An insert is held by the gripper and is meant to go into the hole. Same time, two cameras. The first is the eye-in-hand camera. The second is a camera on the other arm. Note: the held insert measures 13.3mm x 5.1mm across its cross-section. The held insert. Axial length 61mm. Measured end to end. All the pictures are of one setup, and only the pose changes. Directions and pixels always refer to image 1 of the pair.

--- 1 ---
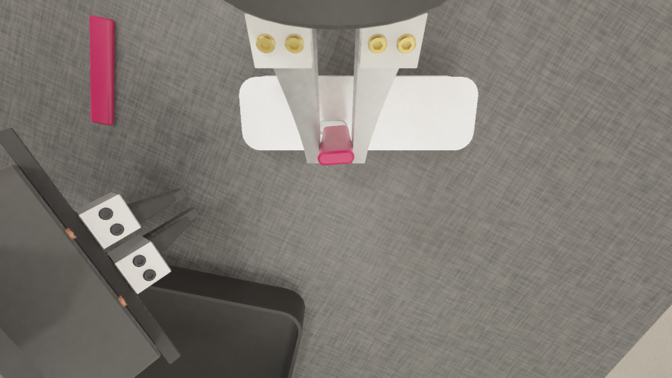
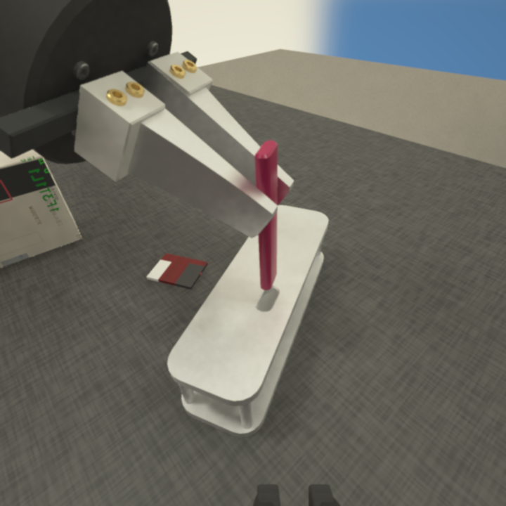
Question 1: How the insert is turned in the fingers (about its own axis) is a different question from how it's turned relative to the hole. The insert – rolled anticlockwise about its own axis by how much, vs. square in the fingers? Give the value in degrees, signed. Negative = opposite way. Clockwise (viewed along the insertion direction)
5

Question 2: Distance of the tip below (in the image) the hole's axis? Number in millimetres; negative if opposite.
-0.1

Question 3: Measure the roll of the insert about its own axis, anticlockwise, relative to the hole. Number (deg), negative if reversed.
5

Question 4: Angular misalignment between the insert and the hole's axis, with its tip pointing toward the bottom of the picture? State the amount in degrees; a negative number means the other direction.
0

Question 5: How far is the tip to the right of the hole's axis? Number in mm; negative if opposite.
2.0

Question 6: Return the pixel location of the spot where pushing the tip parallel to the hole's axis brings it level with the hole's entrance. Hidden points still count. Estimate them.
[335, 127]

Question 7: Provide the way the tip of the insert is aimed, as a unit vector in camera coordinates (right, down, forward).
[0.00, -0.32, 0.95]

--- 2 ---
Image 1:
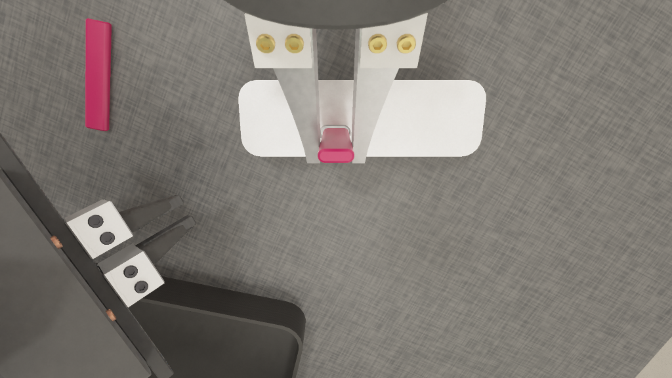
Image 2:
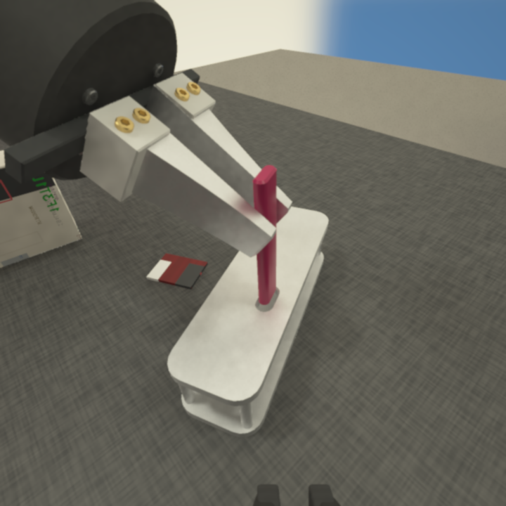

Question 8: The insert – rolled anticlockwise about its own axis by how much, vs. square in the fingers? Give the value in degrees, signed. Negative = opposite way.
0

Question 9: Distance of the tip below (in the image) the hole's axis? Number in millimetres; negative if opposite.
-0.2

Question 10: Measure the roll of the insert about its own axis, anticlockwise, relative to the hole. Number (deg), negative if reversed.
0

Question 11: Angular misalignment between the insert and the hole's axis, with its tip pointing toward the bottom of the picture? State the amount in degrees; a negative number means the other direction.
0

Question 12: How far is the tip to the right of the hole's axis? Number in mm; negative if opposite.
0.5

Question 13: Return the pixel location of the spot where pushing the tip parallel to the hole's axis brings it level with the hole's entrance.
[335, 132]

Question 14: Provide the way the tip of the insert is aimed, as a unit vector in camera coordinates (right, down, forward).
[0.00, -0.28, 0.96]

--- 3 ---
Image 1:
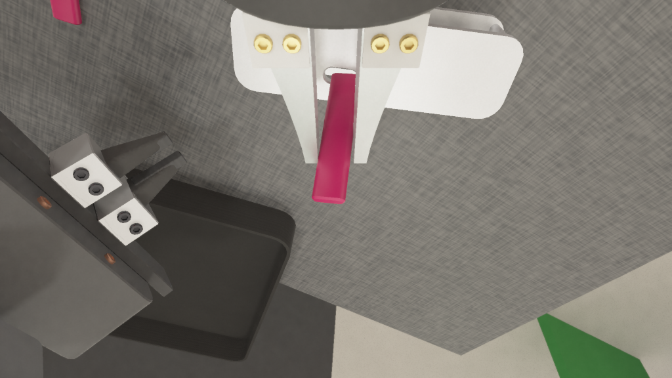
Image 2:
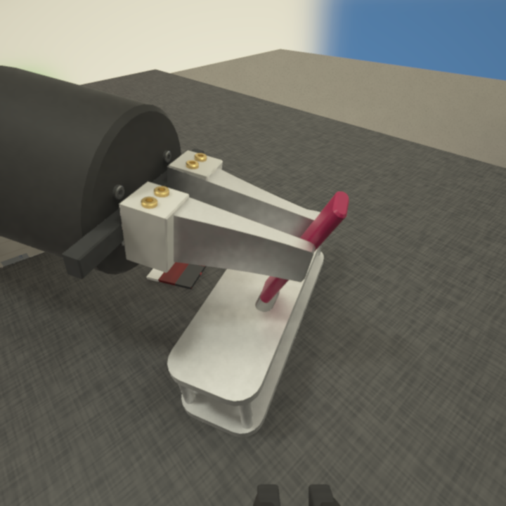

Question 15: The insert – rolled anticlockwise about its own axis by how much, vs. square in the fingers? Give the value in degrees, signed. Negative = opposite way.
3

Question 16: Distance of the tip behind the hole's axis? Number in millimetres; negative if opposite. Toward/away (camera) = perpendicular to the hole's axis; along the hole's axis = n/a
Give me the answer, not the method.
-1.3

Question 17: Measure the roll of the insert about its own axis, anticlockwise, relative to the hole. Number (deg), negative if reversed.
7

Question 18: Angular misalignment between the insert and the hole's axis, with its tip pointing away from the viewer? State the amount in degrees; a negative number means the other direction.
-27

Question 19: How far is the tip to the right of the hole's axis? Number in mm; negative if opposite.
2.4

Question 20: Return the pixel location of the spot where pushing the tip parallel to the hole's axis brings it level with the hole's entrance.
[346, 74]

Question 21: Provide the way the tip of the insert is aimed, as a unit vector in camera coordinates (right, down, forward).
[0.13, -0.92, 0.38]
